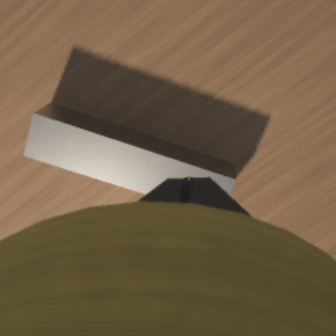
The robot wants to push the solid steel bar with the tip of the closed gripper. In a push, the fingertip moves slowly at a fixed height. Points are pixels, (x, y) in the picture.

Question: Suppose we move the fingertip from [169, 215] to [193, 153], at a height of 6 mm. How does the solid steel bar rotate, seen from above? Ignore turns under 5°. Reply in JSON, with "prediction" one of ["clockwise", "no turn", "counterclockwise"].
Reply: {"prediction": "counterclockwise"}
